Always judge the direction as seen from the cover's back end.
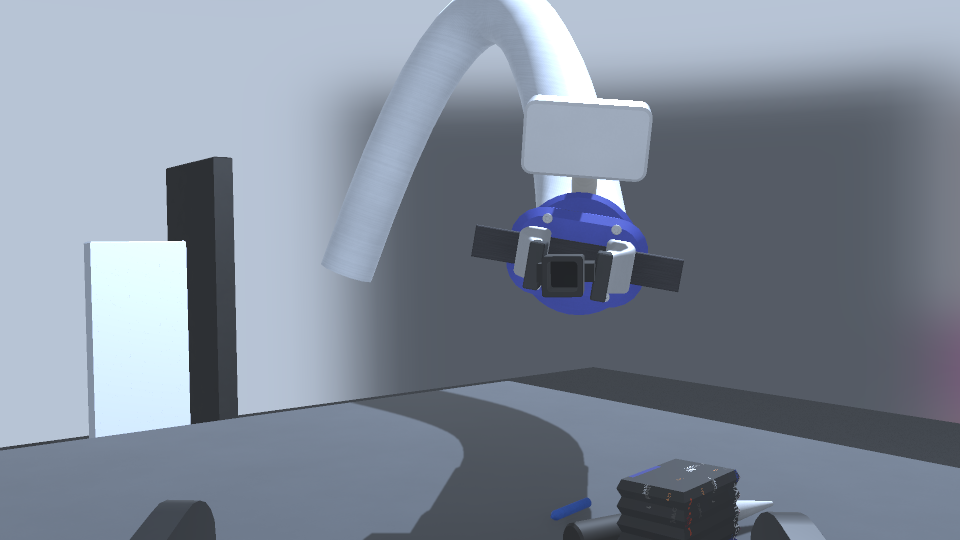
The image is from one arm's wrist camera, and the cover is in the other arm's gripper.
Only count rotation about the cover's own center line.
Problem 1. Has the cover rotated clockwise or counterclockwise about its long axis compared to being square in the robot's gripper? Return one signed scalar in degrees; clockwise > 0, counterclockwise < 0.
10

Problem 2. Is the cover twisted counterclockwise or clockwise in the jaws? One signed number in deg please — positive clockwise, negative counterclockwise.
10
